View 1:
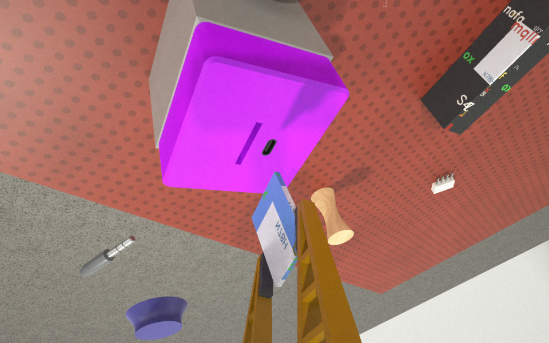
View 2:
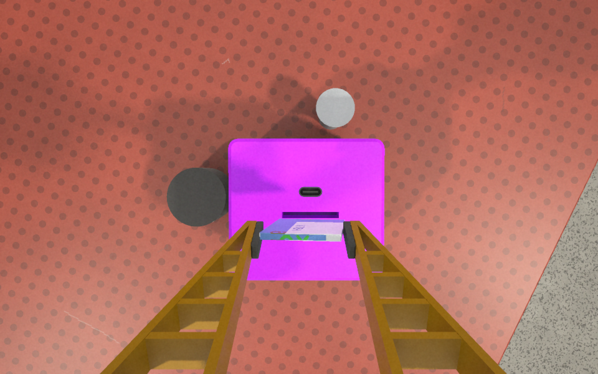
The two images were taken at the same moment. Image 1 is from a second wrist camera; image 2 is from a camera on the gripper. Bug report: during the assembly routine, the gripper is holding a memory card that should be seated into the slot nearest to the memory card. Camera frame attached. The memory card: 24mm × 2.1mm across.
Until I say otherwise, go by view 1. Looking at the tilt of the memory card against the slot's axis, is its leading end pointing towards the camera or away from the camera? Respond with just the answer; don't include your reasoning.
away
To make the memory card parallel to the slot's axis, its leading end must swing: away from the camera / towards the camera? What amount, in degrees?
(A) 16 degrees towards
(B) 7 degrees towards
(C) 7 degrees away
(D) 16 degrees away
B
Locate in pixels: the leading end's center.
[264, 195]
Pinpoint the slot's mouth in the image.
[248, 144]
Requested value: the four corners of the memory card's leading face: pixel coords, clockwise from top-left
[274, 171], [279, 171], [256, 217], [251, 217]
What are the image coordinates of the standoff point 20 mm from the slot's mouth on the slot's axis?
[259, 180]
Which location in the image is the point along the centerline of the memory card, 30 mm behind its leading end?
[290, 259]
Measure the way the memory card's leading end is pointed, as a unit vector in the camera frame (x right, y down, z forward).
[-0.30, -0.65, 0.70]
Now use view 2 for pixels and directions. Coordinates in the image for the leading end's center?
[311, 221]
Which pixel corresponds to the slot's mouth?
[310, 215]
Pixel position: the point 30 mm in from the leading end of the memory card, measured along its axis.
[300, 236]
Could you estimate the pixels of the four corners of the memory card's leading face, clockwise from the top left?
[279, 218], [344, 219], [344, 225], [279, 224]
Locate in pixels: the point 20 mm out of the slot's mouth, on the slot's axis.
[311, 220]
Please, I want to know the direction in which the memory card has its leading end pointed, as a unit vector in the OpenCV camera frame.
[0.13, -0.05, 0.99]
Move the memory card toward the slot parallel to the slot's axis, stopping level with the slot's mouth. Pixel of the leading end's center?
[310, 214]
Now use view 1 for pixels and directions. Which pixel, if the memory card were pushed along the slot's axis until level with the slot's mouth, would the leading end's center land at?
[248, 144]
